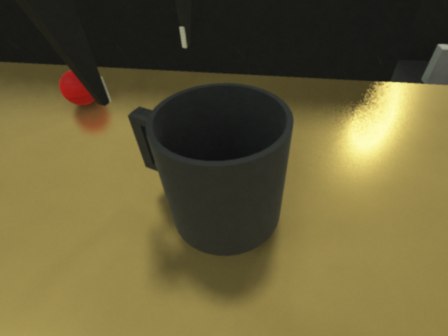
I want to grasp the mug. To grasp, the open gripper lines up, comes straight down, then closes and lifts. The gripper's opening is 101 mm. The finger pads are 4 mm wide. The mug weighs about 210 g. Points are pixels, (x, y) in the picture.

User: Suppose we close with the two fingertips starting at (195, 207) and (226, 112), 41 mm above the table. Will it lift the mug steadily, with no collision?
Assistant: No
